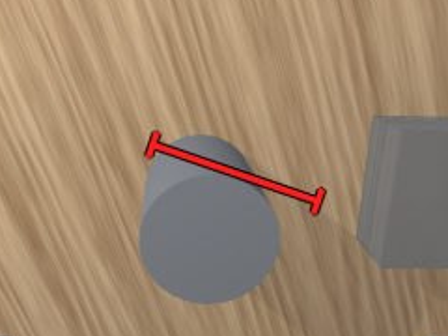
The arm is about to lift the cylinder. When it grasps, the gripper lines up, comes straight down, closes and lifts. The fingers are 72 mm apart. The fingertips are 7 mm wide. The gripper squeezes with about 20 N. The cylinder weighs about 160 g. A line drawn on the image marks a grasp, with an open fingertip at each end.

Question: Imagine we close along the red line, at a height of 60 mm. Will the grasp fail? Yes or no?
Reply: Yes
